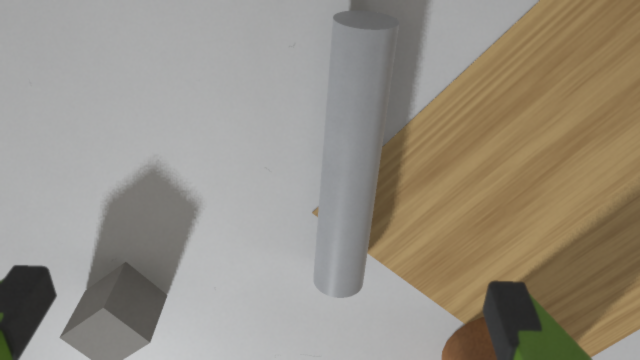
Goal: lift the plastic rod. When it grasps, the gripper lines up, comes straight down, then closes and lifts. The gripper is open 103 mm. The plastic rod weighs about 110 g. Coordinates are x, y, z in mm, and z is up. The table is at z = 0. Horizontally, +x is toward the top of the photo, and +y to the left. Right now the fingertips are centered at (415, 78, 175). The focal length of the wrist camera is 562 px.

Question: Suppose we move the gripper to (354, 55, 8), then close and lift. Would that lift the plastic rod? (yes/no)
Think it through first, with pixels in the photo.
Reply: Open fingertips: (252, 157) and (440, 163)
Their height above the table: 8 mm
Way in: clear.
The fingers overlap it by 23 mm from their tips.
Width at the pads: 30 mm
Once gripped, the pads press on it head-on.
Weight: about 110 g
Center of mass: (350, 168), 1 mm horizontally from the middle of where it's gripped
The pads can hold that.
Answer: yes

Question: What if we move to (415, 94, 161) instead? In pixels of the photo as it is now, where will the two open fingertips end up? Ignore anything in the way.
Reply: (17, 243) and (411, 256)

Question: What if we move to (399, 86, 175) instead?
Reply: (36, 326) and (442, 340)
